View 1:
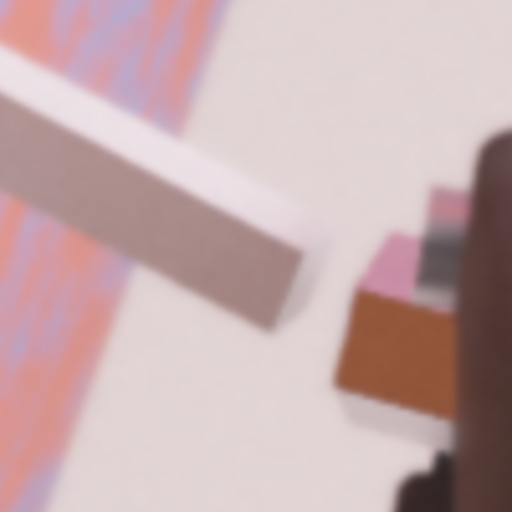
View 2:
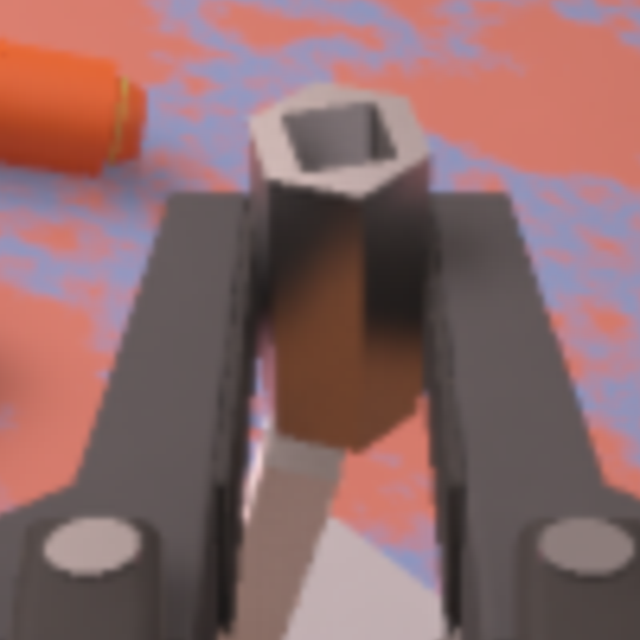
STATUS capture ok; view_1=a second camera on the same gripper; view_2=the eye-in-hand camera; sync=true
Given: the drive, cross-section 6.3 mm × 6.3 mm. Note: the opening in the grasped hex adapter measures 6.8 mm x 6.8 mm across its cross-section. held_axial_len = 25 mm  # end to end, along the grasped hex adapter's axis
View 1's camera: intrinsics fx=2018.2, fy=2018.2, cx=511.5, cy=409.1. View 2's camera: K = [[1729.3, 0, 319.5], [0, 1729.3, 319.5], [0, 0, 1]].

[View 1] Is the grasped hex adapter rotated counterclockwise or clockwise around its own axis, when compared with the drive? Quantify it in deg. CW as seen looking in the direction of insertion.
counterclockwise, 18.5 degrees

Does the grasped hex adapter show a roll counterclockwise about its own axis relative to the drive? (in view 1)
yes

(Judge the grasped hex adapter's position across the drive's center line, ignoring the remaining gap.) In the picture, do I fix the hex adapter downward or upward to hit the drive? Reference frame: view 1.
Fix it upward in the picture.

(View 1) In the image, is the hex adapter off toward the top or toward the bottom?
Bottom

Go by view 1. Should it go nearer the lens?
Yes

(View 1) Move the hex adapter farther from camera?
No

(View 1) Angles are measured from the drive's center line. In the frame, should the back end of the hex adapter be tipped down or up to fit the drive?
down

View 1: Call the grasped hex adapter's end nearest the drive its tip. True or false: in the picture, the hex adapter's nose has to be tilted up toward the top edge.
True
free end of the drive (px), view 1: [306, 282]
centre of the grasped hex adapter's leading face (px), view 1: [366, 326]
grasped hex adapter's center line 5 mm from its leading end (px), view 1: [440, 347]
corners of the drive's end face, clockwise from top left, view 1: [305, 251], [342, 226], [307, 310], [270, 339]
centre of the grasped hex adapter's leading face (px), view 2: [339, 396]
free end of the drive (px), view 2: [305, 443]
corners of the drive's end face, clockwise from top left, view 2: [271, 404], [348, 421], [341, 482], [261, 465]
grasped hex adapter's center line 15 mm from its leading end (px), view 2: [338, 251]
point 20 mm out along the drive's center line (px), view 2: [364, 263]
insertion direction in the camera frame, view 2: [-0.21, 0.68, 0.70]
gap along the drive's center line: 4.3 mm
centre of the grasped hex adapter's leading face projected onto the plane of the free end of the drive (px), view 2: [327, 431]
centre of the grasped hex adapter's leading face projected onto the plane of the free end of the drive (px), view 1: [307, 295]
